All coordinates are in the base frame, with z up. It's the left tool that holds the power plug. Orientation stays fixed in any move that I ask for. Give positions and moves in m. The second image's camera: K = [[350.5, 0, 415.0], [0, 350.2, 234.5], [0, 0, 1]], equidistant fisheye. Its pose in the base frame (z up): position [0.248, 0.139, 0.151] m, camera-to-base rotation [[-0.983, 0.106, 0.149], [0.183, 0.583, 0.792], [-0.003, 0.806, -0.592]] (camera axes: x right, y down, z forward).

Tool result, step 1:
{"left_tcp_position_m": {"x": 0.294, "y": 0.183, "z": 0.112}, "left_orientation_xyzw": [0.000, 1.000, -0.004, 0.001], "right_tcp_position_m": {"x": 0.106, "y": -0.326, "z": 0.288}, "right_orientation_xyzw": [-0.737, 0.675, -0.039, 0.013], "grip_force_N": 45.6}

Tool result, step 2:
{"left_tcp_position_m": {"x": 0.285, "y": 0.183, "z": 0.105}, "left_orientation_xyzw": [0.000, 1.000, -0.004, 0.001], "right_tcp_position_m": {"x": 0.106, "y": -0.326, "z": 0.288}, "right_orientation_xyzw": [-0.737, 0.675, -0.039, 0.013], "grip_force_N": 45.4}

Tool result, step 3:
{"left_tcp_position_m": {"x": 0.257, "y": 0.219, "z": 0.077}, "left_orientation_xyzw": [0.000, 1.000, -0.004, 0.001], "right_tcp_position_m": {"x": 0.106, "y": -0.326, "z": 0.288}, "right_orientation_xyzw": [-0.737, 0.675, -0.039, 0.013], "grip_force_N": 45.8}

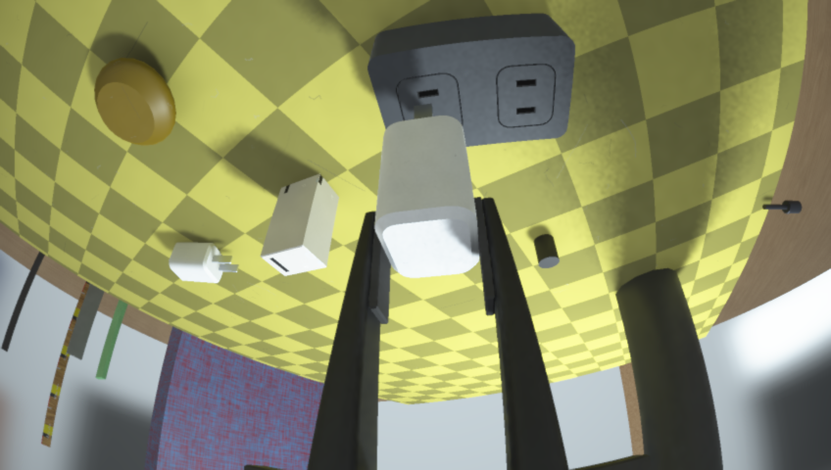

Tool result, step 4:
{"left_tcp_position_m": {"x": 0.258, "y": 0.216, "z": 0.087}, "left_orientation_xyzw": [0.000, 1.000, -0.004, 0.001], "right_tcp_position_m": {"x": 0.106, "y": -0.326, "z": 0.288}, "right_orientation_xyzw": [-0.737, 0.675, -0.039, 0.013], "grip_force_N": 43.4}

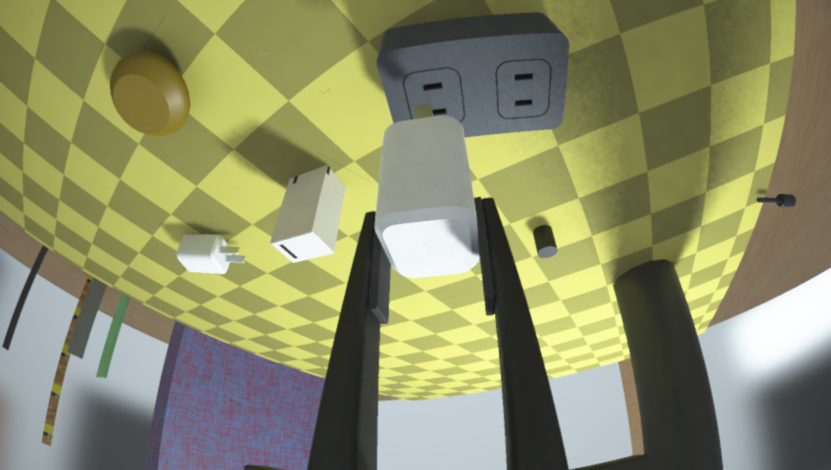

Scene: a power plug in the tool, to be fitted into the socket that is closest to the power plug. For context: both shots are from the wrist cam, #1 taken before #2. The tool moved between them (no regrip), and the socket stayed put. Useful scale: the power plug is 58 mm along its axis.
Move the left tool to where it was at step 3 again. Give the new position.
{"x": 0.257, "y": 0.219, "z": 0.077}
